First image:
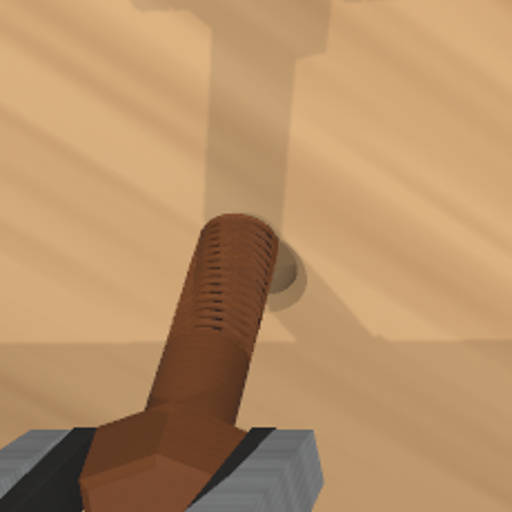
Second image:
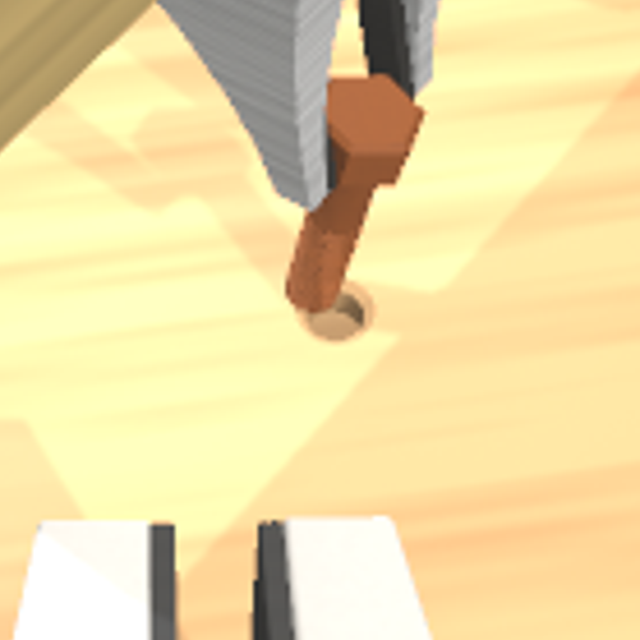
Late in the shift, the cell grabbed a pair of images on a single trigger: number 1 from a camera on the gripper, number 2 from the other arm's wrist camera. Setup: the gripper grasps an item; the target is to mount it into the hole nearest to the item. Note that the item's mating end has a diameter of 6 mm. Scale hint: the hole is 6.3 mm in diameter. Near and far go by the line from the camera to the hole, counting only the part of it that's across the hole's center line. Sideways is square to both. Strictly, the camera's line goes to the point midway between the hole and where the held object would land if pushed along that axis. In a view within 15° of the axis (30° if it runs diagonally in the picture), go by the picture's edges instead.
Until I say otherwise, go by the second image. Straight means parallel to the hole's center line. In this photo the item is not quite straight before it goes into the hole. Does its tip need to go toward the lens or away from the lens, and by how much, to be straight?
Away from the lens, 3°
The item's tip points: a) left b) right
a
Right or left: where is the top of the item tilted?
right
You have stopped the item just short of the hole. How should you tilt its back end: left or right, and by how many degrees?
Left, 9°
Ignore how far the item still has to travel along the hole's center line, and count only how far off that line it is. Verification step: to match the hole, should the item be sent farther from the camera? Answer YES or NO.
NO
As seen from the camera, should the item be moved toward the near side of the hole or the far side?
near
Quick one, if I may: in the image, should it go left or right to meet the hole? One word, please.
right
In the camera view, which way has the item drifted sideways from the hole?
To the left
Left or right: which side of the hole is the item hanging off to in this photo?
left
